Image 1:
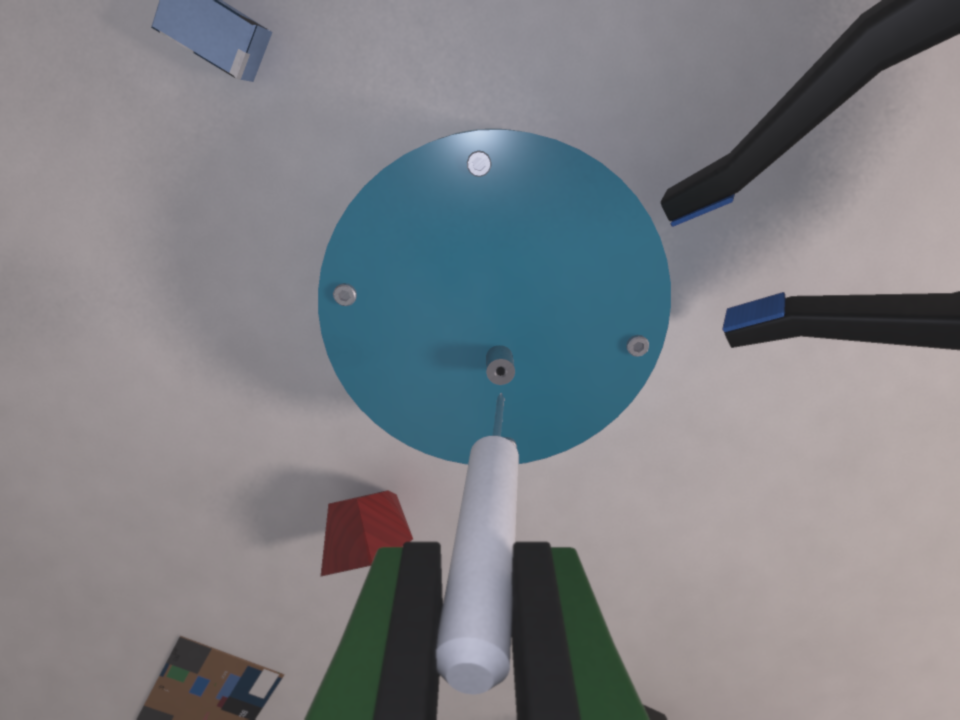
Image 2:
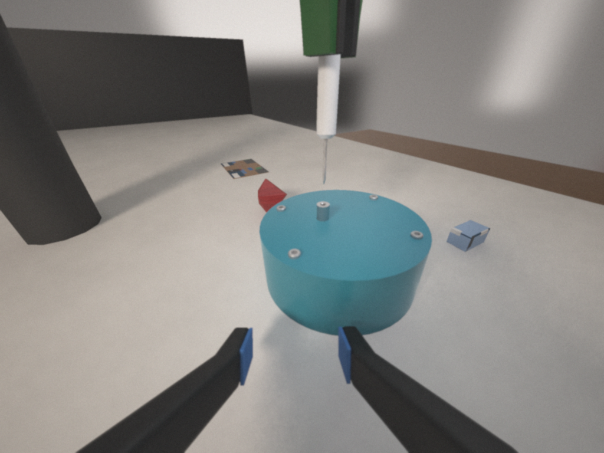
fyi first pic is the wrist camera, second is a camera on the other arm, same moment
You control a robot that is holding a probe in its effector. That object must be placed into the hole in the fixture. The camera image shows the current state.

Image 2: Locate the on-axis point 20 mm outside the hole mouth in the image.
(323, 172)
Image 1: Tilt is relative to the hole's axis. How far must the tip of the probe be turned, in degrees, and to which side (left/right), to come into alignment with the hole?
6 degrees, left
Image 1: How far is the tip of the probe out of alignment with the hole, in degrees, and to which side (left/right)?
6 degrees, right
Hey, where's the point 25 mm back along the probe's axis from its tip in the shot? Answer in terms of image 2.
(325, 138)
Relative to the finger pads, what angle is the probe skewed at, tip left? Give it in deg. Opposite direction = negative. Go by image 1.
-5
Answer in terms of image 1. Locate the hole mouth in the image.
(500, 372)
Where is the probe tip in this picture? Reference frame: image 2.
(323, 184)
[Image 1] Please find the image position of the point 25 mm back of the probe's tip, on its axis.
(495, 450)
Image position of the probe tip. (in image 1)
(501, 393)
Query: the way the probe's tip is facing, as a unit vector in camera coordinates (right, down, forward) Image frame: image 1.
[0.09, -0.42, 0.90]
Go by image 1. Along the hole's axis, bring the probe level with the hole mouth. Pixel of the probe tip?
(499, 372)
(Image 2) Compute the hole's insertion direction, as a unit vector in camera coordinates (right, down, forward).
[0.03, 0.85, 0.53]
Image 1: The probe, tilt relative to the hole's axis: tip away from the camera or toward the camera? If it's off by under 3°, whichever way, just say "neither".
neither
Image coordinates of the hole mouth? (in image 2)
(323, 204)
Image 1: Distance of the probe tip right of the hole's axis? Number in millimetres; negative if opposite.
-0.4
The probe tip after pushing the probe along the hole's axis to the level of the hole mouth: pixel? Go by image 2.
(323, 204)
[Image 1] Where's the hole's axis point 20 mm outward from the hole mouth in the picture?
(504, 407)
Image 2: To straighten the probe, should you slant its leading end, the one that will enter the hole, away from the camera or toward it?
away
